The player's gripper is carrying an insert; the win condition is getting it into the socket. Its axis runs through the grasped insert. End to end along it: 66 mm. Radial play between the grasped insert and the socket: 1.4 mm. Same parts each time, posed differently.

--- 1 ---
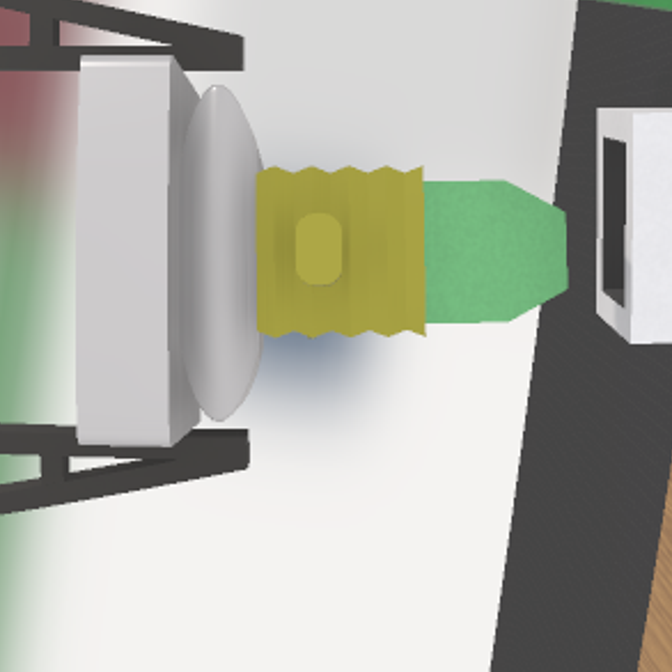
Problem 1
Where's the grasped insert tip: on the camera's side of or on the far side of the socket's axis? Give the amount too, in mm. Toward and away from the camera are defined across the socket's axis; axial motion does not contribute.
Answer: Far side, 3 mm
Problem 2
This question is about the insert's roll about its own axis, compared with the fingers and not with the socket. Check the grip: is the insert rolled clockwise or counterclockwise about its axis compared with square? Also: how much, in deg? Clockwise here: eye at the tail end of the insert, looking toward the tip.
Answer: Counterclockwise, 9 deg
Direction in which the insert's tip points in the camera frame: [0.99, 0.00, 0.10]

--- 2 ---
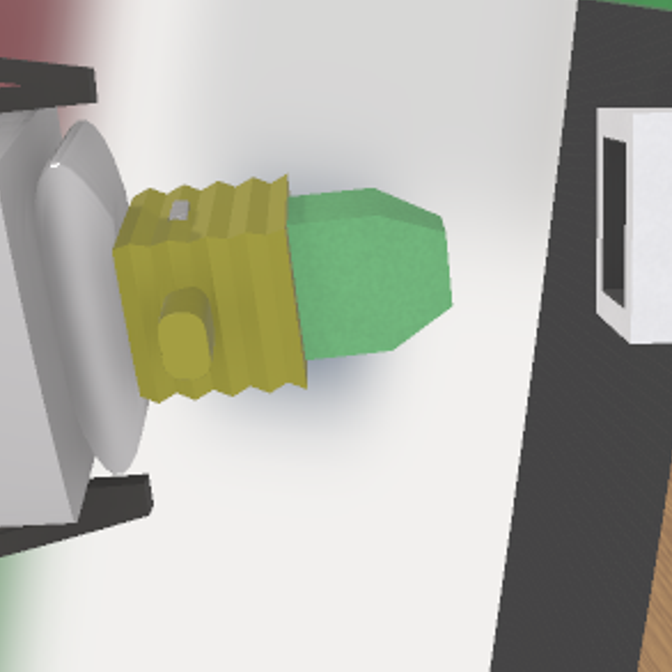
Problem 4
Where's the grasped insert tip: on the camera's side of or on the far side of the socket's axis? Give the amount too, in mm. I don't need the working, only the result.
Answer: Camera's side, 4 mm
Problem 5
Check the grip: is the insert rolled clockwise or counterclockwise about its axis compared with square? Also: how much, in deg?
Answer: Clockwise, 14 deg
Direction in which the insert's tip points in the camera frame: [0.99, -0.10, 0.10]

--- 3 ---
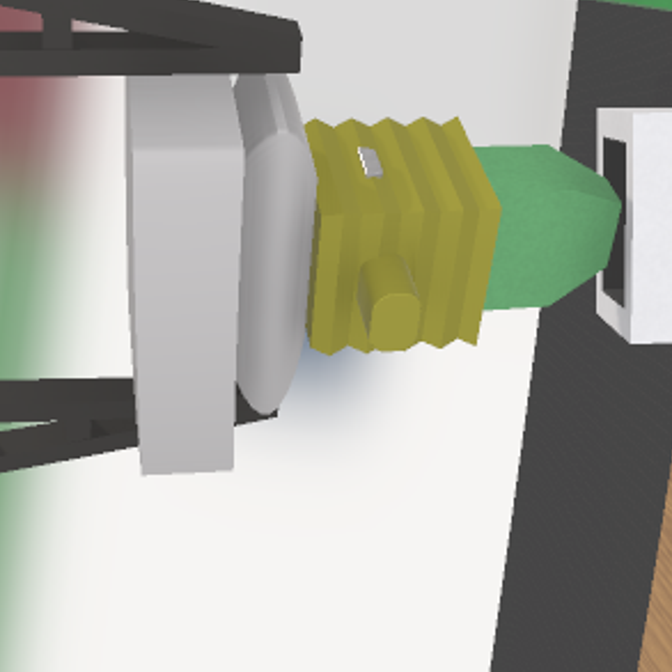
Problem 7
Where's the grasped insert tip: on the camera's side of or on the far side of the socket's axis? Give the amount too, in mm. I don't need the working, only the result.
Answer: Camera's side, 2 mm
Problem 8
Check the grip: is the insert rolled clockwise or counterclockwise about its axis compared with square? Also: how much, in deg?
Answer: Clockwise, 1 deg
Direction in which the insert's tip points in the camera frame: [0.96, -0.01, 0.29]

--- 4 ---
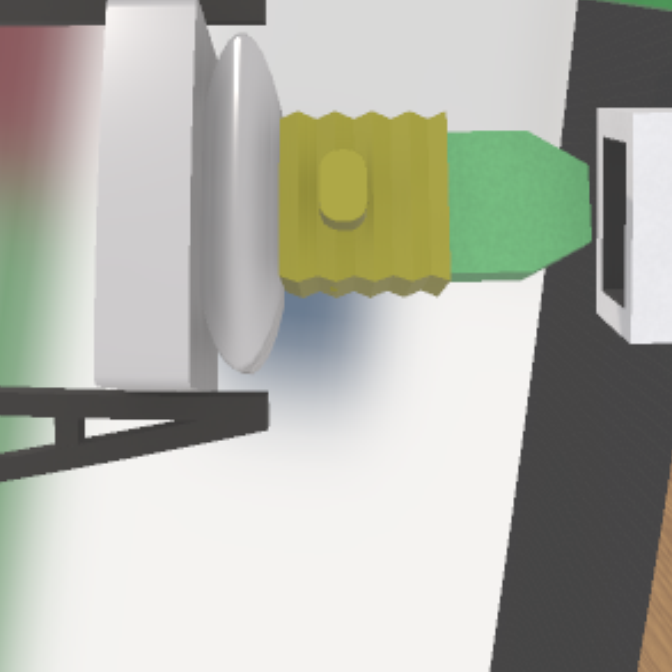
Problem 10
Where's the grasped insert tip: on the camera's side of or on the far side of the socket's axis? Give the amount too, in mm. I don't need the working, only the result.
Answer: Far side, 1 mm
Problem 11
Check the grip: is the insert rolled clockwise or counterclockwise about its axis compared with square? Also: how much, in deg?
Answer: Counterclockwise, 11 deg
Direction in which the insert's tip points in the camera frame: [0.99, 0.00, 0.10]

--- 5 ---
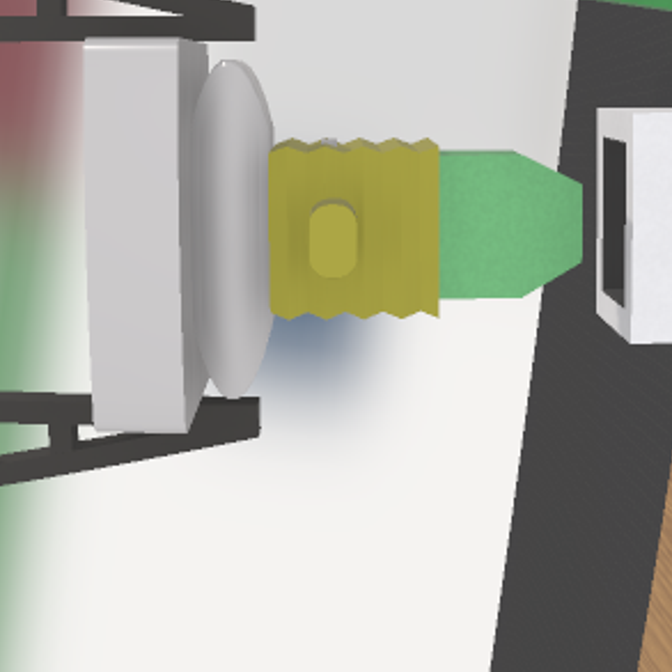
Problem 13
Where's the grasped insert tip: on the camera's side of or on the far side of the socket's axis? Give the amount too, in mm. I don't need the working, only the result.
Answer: 0 mm
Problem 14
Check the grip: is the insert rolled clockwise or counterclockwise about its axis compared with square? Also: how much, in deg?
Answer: 0 deg
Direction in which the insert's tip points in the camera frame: [0.99, 0.00, 0.10]

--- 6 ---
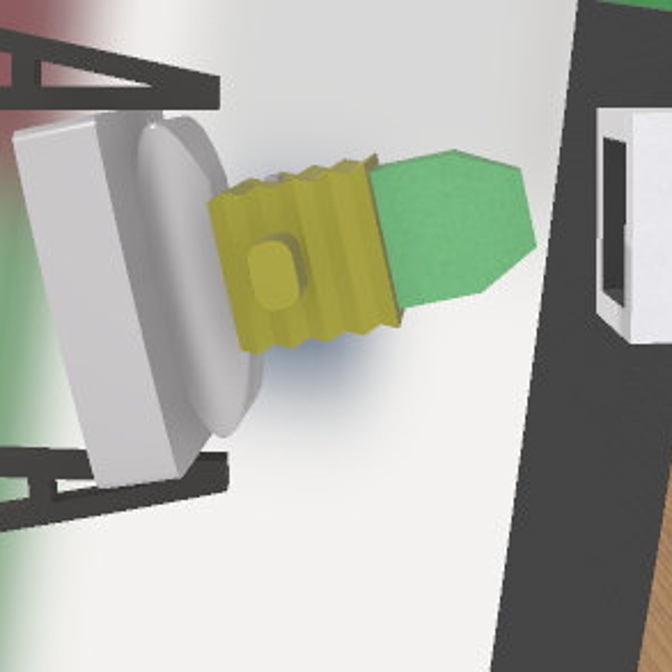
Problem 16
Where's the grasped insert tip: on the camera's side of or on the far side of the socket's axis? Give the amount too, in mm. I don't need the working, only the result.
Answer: Far side, 2 mm
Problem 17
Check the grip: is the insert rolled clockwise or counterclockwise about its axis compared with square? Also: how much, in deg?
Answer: Clockwise, 1 deg
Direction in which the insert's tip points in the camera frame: [0.98, -0.20, -0.01]

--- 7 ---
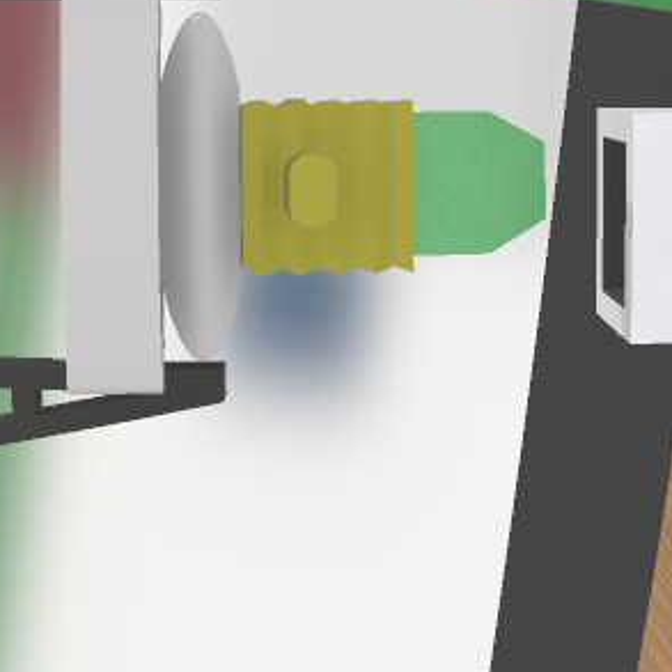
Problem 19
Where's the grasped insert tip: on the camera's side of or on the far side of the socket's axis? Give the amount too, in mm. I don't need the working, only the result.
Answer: Far side, 3 mm
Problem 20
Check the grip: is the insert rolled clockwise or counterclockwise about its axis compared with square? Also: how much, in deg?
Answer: Counterclockwise, 2 deg
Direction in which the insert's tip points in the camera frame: [0.97, 0.00, 0.23]

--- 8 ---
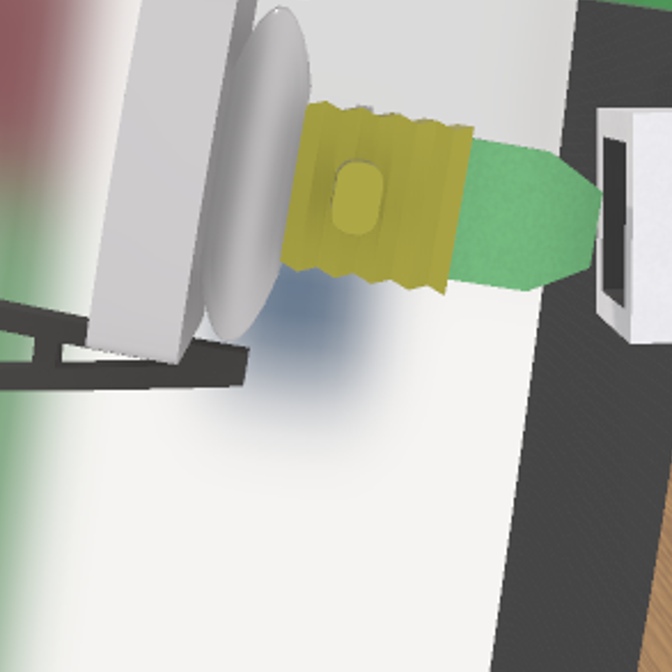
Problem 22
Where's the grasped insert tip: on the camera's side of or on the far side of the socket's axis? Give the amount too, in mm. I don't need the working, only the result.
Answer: Far side, 2 mm
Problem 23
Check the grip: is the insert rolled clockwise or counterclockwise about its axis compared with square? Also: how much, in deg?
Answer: 0 deg
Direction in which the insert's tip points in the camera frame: [0.98, 0.18, 0.10]
